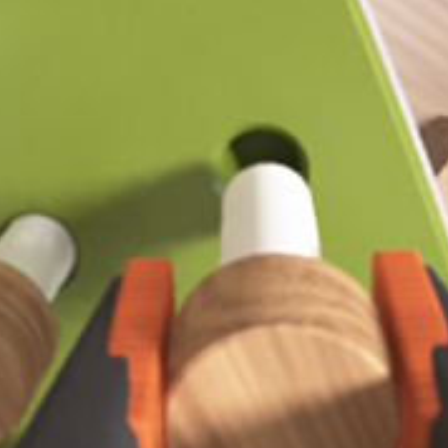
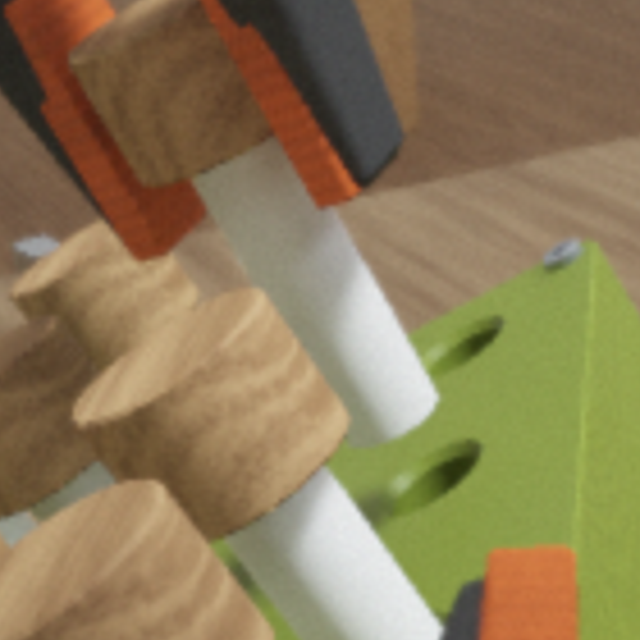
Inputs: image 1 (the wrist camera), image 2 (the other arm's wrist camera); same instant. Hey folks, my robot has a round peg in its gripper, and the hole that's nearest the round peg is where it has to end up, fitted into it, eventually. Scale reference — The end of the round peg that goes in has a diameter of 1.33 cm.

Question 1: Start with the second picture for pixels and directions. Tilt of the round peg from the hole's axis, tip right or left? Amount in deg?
4 degrees left

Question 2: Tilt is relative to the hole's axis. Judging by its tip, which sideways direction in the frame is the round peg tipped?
Left

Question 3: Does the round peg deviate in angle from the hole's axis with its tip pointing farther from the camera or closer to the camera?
farther

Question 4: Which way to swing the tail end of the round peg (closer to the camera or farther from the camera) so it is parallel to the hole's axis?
farther

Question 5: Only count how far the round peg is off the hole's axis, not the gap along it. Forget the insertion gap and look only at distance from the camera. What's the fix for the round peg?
Move it away from the camera.

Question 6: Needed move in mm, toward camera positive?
-2.5 mm

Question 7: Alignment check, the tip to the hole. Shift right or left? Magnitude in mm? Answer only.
0.3 mm left
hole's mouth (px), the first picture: (259, 170)
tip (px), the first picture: (266, 205)
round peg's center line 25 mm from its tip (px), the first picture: (271, 279)
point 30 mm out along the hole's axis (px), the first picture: (240, 246)
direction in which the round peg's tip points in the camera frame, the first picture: [0.02, -0.40, 0.91]
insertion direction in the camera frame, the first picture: [0.12, -0.40, 0.91]
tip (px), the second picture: (390, 417)
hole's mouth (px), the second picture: (429, 478)
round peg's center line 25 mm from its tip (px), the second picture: (297, 253)
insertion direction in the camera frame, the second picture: [0.51, 0.77, 0.39]
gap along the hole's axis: 10.9 mm
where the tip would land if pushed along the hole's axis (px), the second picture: (435, 482)
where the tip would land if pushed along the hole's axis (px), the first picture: (271, 180)
